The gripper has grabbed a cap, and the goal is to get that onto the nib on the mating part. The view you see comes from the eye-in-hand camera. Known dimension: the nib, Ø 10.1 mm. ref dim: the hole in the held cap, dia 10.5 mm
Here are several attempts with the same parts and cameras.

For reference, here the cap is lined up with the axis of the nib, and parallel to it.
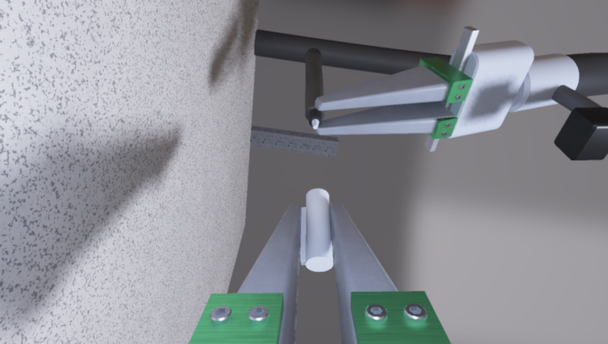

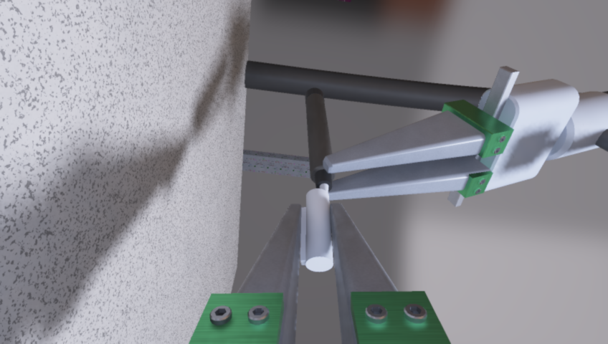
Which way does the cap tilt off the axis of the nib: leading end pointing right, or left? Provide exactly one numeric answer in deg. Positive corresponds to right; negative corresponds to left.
+2

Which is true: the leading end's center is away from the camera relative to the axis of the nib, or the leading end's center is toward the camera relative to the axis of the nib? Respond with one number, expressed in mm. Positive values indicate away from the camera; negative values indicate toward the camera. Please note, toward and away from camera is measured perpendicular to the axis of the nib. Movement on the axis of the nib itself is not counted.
0.0
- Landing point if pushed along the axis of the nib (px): [317, 195]

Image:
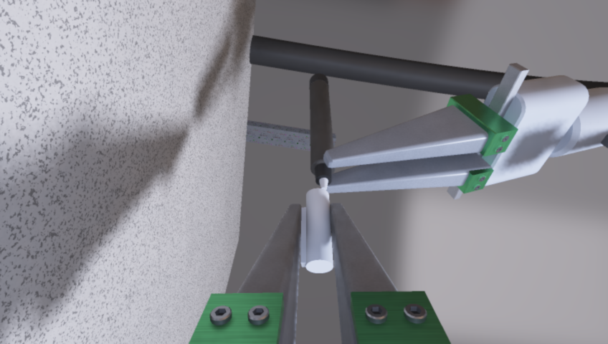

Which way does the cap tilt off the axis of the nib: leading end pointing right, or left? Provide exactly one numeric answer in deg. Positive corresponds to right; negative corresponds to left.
0

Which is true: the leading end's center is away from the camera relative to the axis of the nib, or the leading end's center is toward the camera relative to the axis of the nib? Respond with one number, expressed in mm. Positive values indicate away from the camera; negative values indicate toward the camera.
0.0
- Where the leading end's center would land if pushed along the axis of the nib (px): [317, 189]

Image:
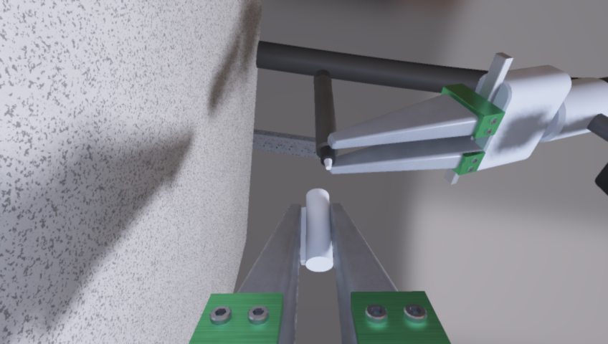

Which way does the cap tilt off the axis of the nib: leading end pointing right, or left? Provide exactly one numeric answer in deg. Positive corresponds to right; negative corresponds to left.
0

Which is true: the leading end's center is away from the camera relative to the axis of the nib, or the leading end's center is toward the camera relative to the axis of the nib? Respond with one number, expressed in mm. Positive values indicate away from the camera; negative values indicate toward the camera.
-3.3
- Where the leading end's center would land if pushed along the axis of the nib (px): [316, 164]

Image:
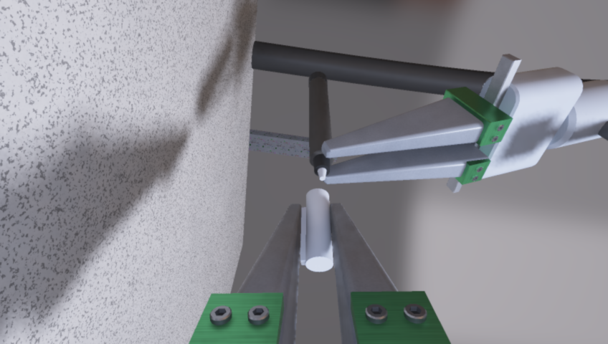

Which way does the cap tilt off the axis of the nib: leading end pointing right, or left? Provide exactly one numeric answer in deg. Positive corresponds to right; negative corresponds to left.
0

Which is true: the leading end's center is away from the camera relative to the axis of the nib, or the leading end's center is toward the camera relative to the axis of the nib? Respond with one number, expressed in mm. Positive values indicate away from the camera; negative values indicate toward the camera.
+2.5
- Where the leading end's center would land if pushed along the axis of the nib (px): [317, 182]

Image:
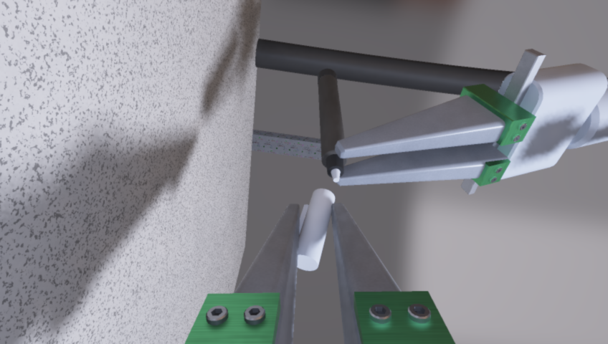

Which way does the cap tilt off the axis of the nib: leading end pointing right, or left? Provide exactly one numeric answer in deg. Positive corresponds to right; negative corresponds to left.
+14

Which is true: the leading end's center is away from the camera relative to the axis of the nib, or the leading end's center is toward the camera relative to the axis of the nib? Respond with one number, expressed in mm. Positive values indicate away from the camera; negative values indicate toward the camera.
+7.9
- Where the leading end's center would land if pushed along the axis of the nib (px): [323, 191]

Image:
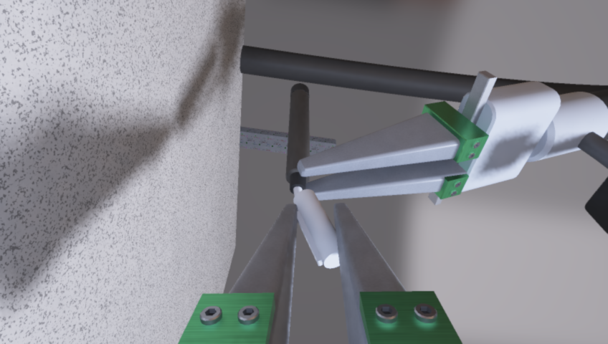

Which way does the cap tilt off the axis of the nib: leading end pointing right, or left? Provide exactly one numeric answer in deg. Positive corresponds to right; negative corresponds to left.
-21

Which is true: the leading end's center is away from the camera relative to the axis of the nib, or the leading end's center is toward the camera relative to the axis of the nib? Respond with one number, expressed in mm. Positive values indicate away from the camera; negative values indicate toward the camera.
-4.6
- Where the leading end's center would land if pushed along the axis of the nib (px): [304, 192]

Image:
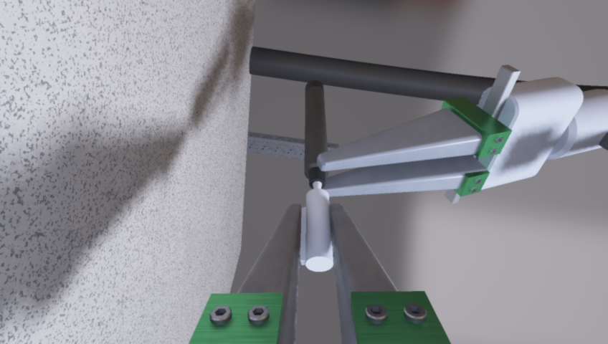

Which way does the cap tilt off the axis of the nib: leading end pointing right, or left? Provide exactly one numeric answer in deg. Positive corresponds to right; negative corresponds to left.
0
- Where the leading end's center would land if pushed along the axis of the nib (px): [317, 192]
